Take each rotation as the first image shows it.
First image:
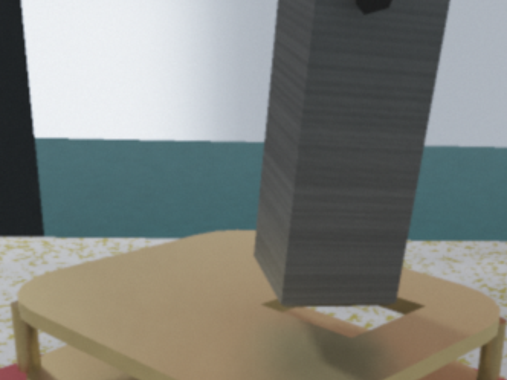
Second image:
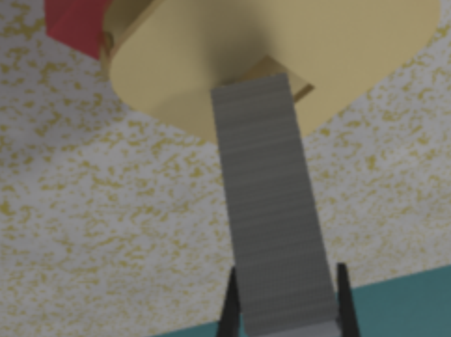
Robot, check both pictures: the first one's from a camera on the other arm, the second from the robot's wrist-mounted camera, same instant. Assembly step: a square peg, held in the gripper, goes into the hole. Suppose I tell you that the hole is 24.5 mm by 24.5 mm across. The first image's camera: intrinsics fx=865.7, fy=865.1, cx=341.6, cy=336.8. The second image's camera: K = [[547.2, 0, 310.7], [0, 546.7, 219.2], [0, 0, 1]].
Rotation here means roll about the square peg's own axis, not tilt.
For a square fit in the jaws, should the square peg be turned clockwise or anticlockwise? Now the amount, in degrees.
clockwise, 6.0°
